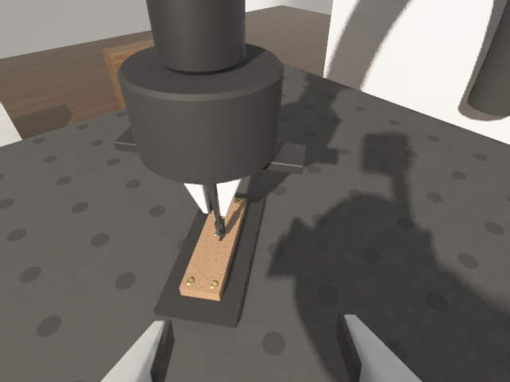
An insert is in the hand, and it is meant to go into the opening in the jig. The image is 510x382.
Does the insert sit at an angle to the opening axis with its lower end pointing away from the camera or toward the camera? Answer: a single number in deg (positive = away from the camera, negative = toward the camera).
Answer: -1
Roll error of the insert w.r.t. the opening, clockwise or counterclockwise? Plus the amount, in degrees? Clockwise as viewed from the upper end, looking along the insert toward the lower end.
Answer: Unclear from this view: probably between 24° clockwise and 32° counterclockwise. I'd look again from closer, or from another side.
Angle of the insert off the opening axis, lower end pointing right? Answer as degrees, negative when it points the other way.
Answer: 2
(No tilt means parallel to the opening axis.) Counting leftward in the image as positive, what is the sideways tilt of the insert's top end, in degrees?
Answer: 2°
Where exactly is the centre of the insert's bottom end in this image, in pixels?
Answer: x=222, y=237
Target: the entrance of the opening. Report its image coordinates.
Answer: x=221, y=238
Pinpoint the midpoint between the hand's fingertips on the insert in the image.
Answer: x=216, y=210
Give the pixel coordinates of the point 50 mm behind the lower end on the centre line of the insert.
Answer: x=213, y=188
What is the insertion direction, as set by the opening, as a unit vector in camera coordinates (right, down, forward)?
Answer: [0.01, 0.76, 0.65]
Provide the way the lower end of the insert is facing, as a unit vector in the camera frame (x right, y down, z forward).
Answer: [0.05, 0.76, 0.65]
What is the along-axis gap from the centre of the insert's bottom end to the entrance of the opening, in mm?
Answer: 1 mm
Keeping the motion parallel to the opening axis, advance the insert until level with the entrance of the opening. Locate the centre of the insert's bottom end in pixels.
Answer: x=222, y=238
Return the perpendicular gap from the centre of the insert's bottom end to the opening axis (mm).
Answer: 1 mm
